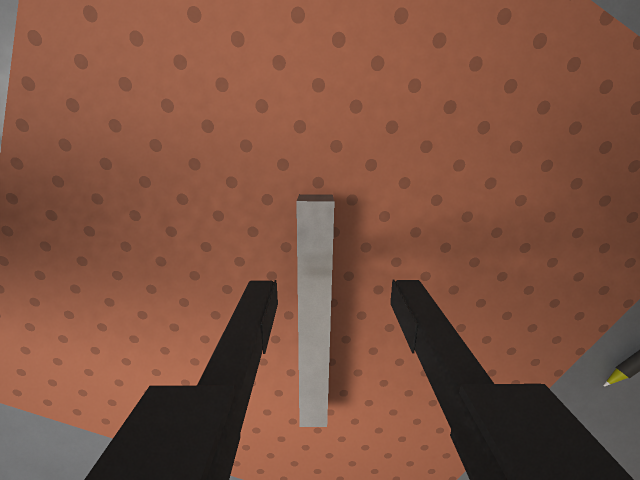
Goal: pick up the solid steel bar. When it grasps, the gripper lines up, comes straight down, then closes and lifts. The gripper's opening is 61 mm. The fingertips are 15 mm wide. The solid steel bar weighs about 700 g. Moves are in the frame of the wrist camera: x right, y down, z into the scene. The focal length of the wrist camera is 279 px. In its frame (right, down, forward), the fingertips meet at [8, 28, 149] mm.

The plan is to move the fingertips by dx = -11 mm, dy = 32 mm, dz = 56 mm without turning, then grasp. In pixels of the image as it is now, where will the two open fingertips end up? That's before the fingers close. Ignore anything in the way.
[274, 320] and [357, 320]

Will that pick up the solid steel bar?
Yes

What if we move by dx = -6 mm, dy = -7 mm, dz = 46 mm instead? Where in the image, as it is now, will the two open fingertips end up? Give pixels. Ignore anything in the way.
[278, 269] and [365, 268]

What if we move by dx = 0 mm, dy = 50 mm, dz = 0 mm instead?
[277, 384] and [391, 384]

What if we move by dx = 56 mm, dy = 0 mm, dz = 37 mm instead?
[369, 281] and [460, 281]

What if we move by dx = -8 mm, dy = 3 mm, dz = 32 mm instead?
[272, 288] and [366, 287]

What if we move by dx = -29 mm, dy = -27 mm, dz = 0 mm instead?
[223, 241] and [337, 240]
